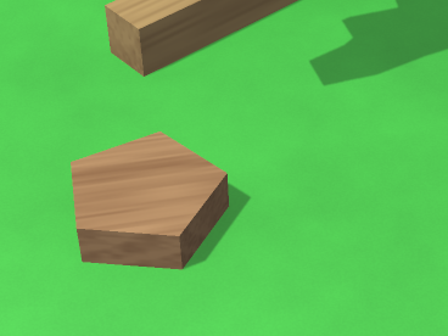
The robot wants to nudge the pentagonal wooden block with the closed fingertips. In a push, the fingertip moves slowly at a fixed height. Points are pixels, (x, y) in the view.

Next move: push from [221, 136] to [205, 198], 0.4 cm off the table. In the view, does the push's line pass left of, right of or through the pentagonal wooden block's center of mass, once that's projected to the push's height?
Right of it

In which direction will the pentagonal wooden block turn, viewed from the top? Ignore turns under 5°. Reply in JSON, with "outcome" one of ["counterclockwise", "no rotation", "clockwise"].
{"outcome": "clockwise"}
